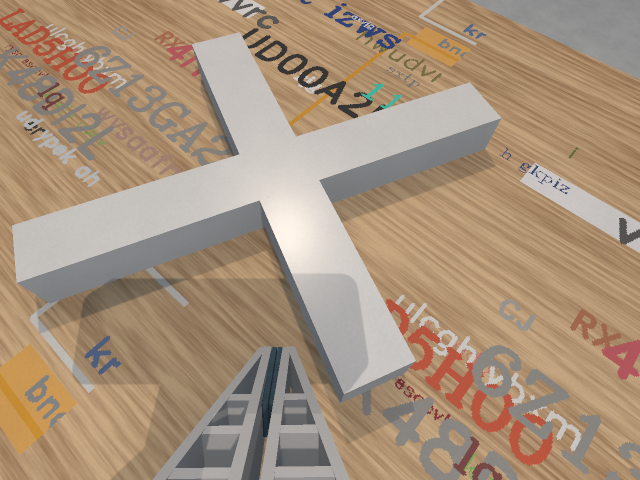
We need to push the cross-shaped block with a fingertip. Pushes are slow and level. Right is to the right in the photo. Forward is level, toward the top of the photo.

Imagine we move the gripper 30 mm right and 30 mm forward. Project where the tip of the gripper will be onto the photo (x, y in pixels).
(377, 261)

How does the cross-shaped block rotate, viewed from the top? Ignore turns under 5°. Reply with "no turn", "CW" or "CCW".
CCW
